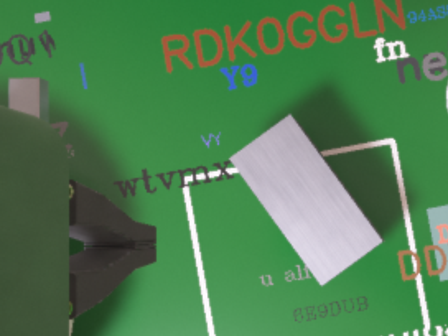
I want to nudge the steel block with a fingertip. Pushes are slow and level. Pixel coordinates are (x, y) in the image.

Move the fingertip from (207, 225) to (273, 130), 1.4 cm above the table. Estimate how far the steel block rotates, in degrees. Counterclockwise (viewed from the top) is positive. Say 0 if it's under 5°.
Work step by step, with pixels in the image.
In the image, it goes mostly up.
The center of mass is at (310, 201).
The push's line passes left of the center of mass.
Pushing up, left of the center of mass, turns it clockwise.
Answer: -33
